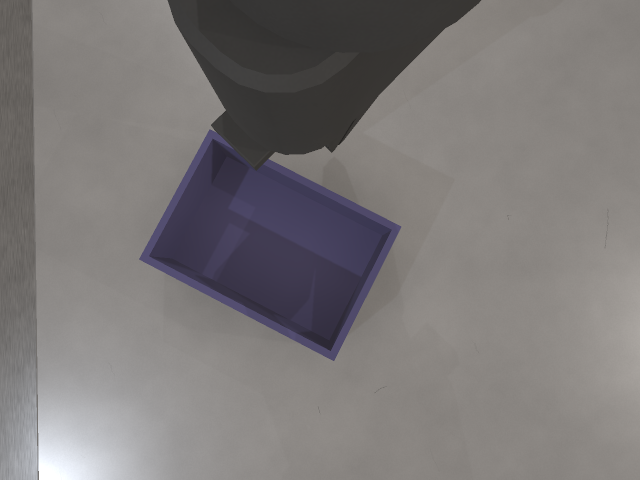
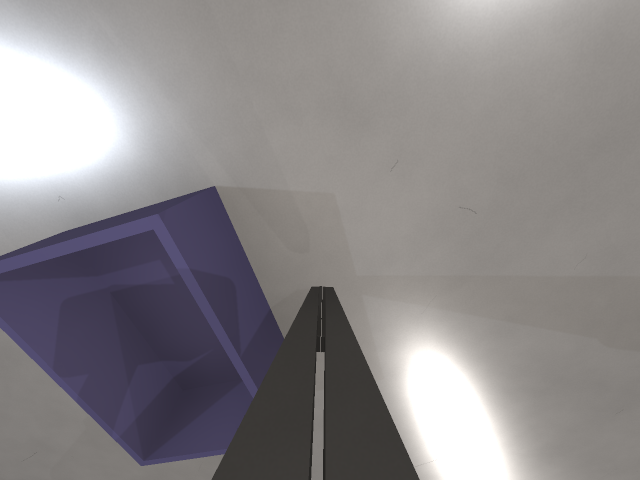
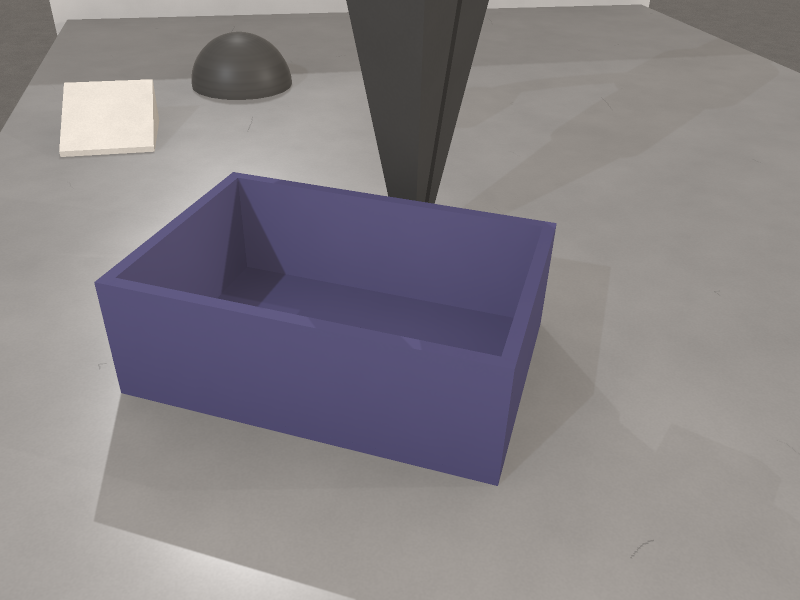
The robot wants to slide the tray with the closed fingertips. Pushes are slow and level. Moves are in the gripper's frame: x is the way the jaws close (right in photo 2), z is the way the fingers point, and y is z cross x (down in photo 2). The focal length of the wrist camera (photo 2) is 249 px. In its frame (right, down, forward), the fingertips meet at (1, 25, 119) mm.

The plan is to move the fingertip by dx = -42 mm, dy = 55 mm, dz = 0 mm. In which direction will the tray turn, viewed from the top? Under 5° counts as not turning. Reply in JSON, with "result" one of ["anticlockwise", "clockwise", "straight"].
{"result": "clockwise"}
